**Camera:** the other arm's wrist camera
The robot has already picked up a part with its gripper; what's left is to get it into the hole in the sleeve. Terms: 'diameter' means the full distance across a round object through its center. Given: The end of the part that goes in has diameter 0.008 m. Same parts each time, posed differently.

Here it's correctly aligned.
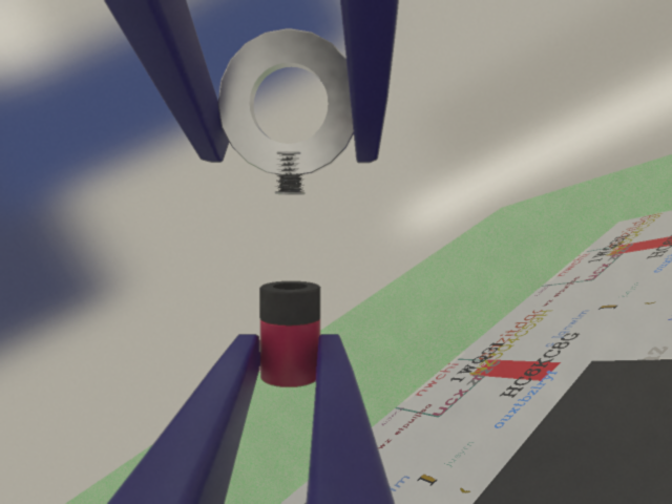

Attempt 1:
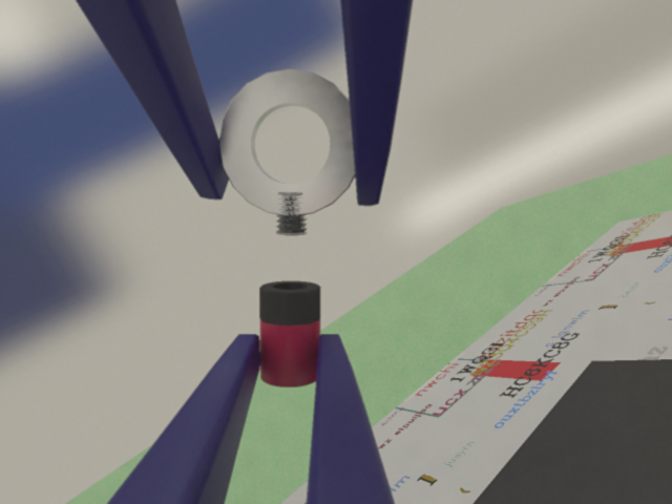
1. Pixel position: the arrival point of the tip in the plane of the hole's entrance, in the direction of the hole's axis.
(291, 288)

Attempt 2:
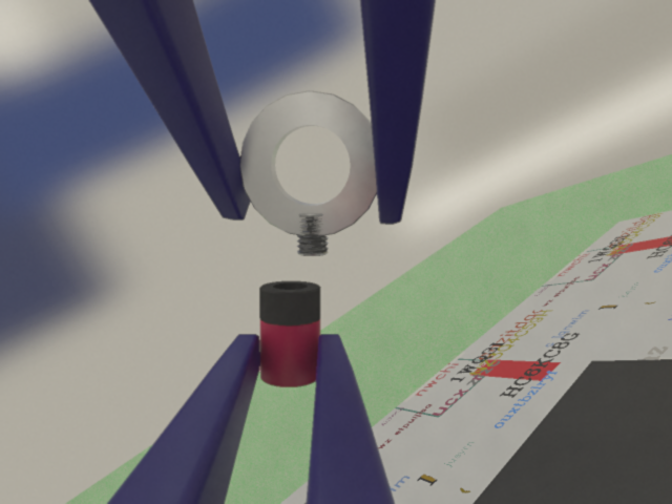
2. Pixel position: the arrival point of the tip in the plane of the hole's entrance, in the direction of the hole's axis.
(312, 287)

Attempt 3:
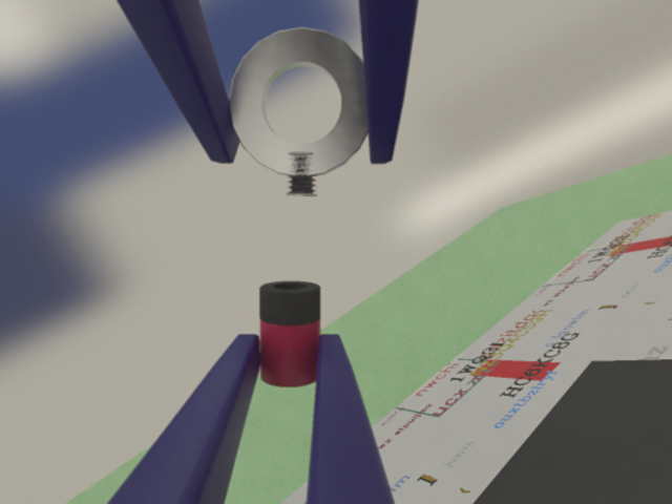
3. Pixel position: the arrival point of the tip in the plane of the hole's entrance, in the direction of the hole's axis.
(301, 288)

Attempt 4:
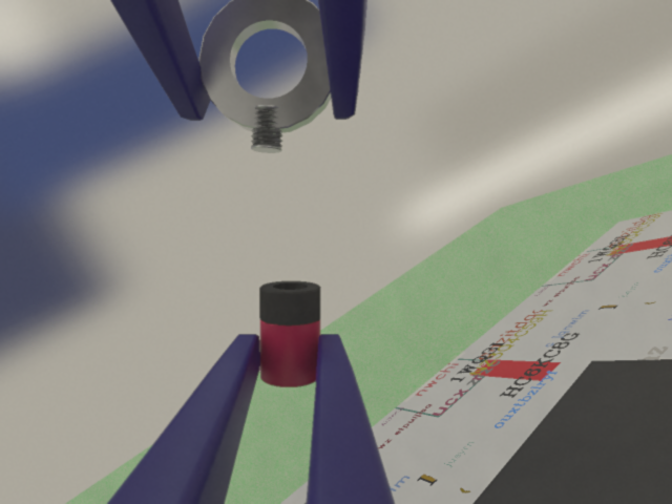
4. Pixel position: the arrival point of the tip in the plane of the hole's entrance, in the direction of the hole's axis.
(267, 285)

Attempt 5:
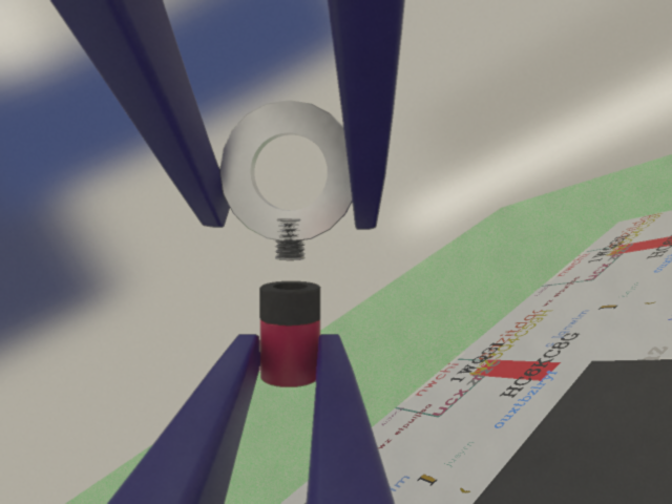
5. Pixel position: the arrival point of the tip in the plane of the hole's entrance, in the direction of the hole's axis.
(290, 286)
